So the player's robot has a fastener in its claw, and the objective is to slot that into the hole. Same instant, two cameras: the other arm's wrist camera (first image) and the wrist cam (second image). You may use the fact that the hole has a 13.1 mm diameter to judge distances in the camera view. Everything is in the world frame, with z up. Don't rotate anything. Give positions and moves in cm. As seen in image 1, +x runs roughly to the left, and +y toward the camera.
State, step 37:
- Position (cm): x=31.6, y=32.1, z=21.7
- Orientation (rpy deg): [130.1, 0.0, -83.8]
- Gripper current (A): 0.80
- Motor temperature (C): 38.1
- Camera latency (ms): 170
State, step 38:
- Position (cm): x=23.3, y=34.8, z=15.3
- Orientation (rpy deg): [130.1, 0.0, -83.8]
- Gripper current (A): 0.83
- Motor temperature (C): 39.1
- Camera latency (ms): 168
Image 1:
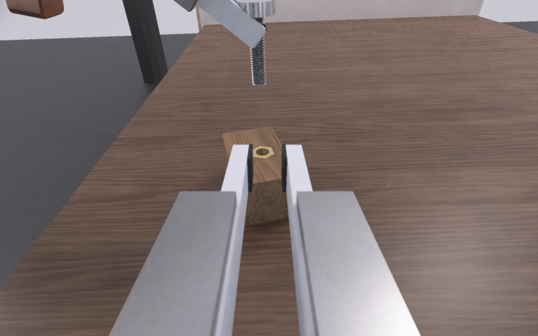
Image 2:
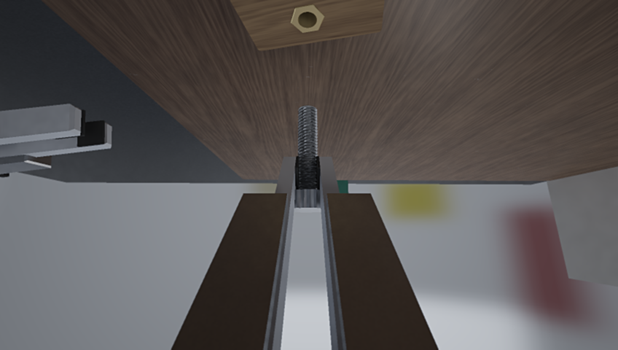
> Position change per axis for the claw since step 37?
x=-8.3, y=2.7, z=-6.4
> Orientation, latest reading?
[130.1, 0.0, -83.8]
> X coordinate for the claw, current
23.3 cm
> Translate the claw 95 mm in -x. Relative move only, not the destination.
x=-9.5, y=0.0, z=0.0
